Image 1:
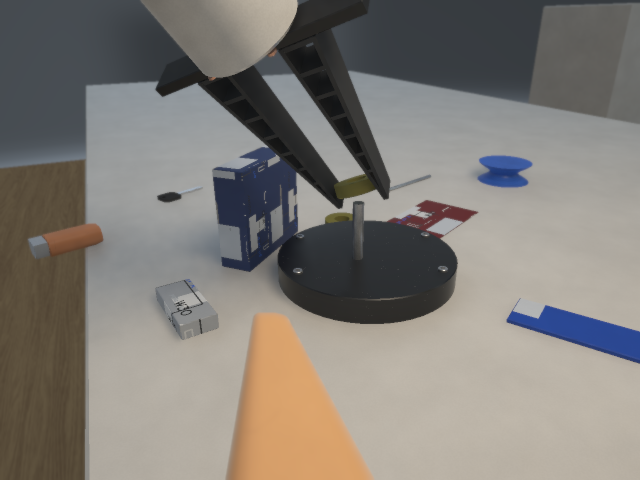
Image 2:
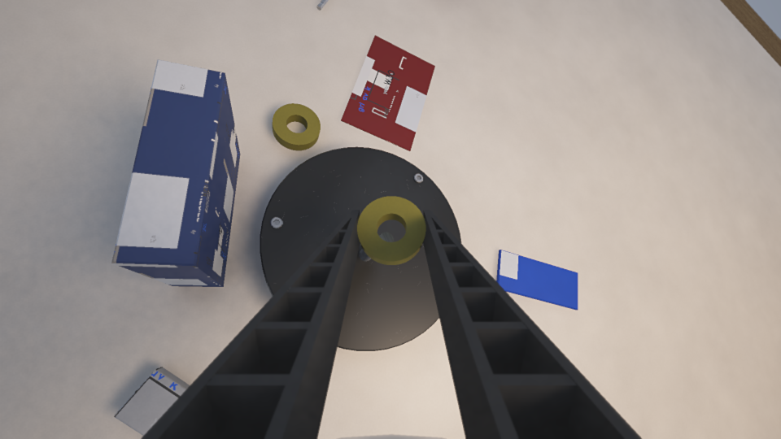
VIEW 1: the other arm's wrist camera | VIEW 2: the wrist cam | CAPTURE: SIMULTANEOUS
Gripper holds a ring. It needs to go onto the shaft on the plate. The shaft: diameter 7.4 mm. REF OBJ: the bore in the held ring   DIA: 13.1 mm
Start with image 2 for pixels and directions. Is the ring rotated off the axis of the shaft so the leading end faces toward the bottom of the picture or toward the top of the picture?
down

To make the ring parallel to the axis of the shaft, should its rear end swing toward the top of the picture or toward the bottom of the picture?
down

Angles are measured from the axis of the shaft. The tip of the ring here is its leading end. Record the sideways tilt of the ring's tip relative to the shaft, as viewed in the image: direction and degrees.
Right, 19°

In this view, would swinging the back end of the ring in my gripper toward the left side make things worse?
Yes
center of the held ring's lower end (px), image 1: (359, 191)
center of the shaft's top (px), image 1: (358, 202)
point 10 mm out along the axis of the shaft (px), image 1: (358, 188)
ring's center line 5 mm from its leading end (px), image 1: (357, 184)
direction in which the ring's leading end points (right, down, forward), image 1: [0.29, 0.93, 0.23]
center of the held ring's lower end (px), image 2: (391, 233)
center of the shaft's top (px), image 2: (386, 239)
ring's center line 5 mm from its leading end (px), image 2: (391, 229)
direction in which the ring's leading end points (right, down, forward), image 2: [0.00, 0.33, 0.94]
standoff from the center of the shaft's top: 7 mm
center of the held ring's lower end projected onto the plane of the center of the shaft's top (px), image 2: (386, 237)
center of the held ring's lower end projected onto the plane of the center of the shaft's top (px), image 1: (359, 202)

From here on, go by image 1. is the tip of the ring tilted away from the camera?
no

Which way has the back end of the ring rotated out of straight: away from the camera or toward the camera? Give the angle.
Away from the camera, 9°

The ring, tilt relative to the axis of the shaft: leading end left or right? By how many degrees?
17° right

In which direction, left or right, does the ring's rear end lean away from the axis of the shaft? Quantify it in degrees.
17° left

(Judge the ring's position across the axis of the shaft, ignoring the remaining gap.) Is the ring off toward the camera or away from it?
away

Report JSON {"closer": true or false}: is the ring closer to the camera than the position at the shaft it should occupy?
{"closer": false}
